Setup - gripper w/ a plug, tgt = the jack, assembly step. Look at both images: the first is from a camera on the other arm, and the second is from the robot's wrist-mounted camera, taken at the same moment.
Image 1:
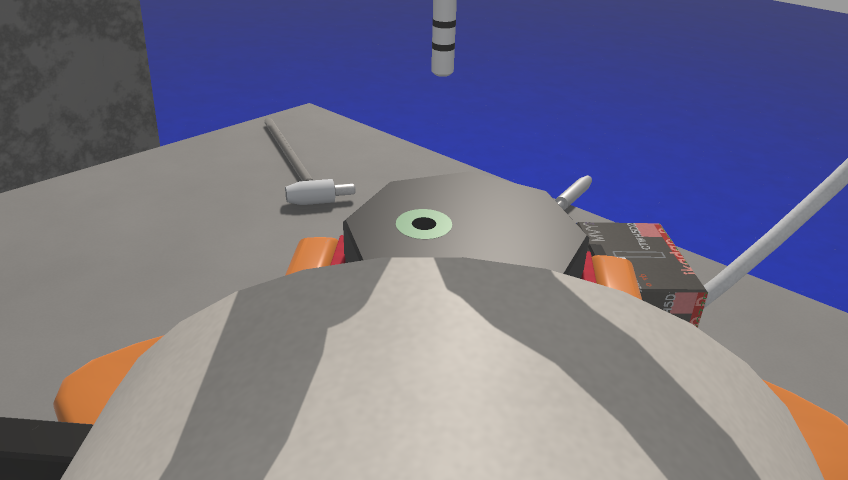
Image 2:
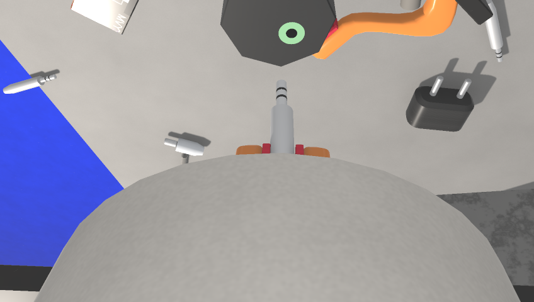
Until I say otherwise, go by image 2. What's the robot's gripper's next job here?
Shift the plug 0.39 cm right and 0.13 cm to the near side. Then guide it straight in.
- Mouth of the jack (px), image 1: [424, 223]
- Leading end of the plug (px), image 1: [442, 73]
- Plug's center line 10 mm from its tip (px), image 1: [444, 9]
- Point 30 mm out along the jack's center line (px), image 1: [428, 53]
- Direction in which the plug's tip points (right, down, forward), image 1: [-0.02, 0.84, 0.55]
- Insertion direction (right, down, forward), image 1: [-0.03, 0.84, 0.55]
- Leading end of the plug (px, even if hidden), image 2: [281, 82]
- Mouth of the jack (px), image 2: [291, 33]
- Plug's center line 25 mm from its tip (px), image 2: [282, 137]
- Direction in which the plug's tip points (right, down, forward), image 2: [0.01, -0.77, 0.64]
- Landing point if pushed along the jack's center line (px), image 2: [281, 36]
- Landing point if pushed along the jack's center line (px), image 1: [436, 213]
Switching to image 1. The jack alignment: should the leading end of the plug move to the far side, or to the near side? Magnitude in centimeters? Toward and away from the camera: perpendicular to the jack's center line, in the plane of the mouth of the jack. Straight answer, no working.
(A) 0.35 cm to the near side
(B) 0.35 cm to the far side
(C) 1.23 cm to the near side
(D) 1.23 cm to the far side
A
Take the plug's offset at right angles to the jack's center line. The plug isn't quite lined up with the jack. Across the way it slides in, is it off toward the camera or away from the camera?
away
